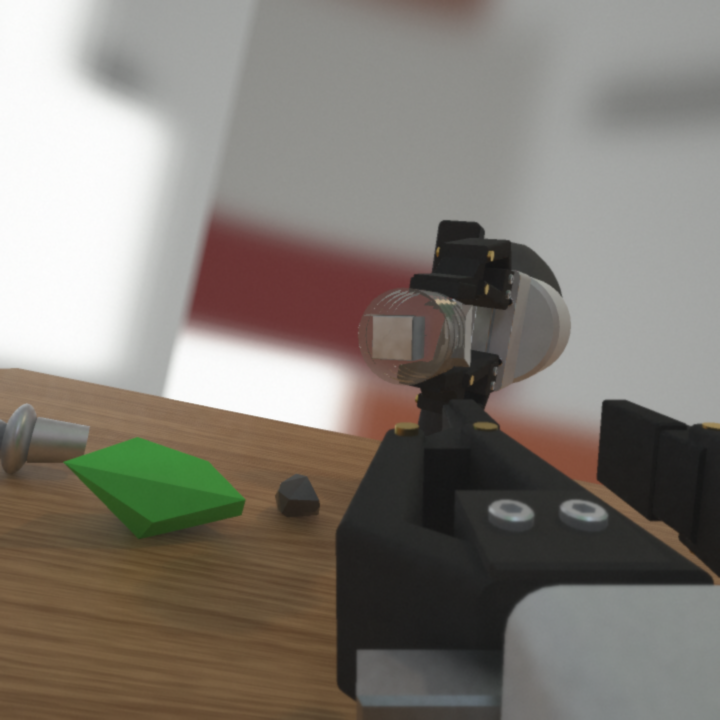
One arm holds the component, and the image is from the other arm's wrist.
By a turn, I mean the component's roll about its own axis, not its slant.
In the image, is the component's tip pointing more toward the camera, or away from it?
toward

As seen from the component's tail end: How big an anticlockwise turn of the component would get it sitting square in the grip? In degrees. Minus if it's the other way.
7.0
